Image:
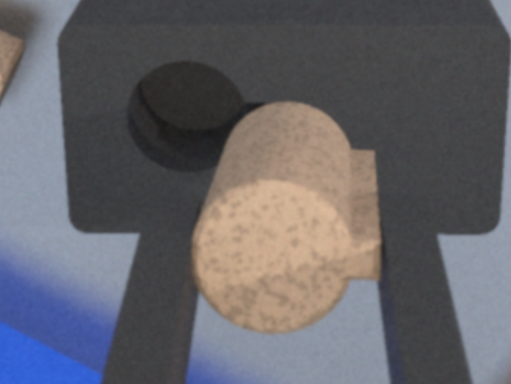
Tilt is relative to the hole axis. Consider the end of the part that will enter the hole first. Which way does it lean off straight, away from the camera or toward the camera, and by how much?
Away from the camera, 7°
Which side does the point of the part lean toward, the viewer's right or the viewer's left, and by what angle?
The viewer's right, 3°
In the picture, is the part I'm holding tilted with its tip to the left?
No
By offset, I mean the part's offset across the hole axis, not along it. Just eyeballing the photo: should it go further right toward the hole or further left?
It should go further left.
